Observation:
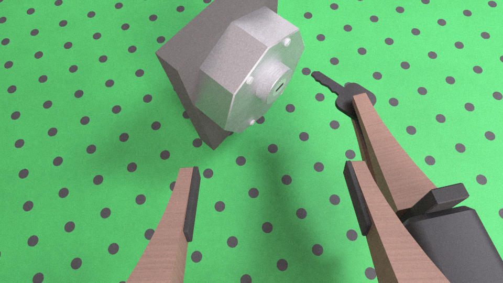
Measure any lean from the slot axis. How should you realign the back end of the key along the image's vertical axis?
Tilt it down
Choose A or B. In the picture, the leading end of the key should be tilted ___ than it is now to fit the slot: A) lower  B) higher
B
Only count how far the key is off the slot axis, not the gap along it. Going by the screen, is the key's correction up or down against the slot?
The correction is down on the screen.
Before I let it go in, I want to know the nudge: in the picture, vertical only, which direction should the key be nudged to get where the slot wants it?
Down
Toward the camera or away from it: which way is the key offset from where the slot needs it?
Away
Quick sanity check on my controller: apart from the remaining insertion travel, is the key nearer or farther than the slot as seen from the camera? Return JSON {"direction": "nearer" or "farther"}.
{"direction": "farther"}
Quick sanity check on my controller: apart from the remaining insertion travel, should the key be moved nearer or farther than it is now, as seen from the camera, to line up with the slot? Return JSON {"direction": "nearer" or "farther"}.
{"direction": "nearer"}
